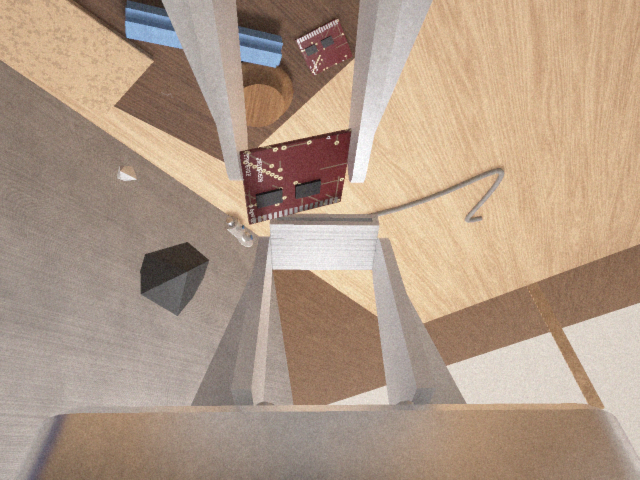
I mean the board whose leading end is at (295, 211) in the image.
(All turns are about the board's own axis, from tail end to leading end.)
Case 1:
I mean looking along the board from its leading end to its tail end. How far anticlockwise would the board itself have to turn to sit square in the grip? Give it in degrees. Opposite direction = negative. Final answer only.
19.3
